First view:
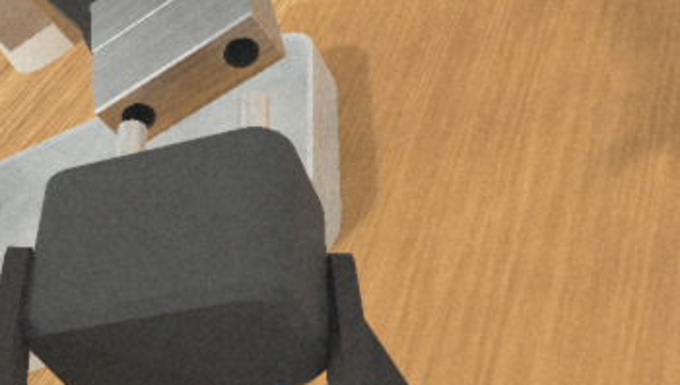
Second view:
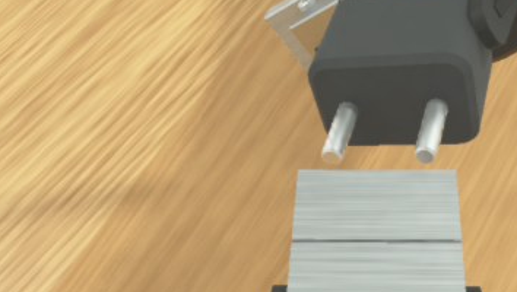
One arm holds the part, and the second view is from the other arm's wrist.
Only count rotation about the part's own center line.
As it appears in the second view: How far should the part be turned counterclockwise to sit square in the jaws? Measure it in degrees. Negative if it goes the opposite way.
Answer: 23
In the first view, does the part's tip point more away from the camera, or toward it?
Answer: away
